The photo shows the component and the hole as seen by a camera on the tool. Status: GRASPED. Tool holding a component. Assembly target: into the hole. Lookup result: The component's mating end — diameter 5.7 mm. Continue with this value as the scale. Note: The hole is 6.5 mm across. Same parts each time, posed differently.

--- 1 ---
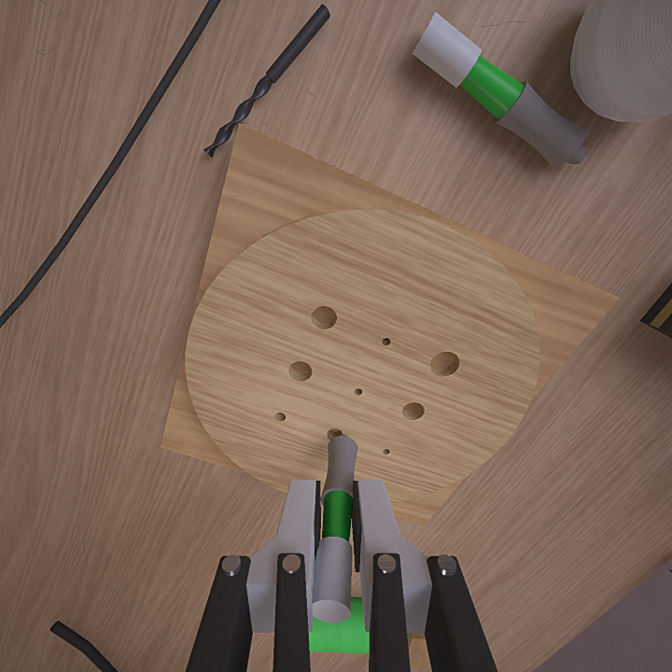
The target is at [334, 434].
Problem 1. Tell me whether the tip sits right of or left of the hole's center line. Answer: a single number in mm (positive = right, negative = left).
3.8
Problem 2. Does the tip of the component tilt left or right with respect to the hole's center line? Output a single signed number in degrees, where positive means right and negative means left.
4
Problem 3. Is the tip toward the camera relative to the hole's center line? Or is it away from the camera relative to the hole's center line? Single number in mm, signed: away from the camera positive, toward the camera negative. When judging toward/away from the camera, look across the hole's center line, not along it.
0.2

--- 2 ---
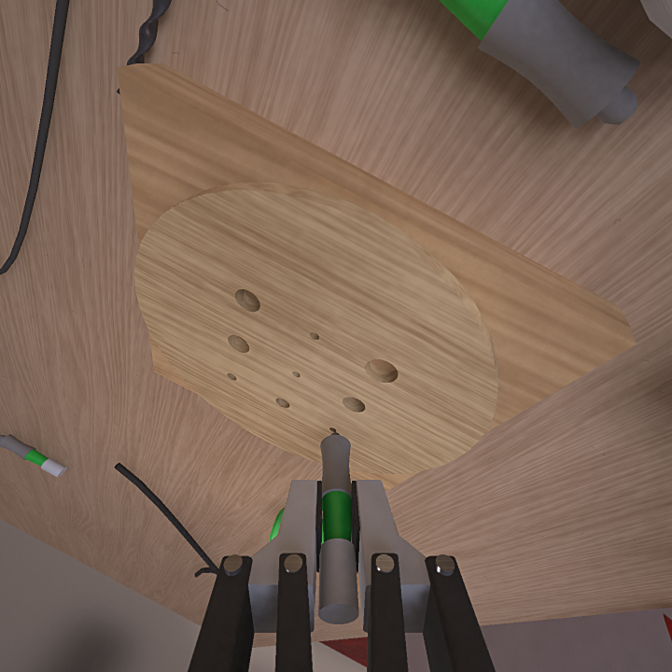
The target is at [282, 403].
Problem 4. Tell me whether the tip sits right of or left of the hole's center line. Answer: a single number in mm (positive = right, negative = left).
26.3
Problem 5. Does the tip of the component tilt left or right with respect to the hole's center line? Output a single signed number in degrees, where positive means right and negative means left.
-14
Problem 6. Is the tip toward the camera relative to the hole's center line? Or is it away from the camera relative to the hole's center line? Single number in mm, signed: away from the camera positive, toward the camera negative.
0.7
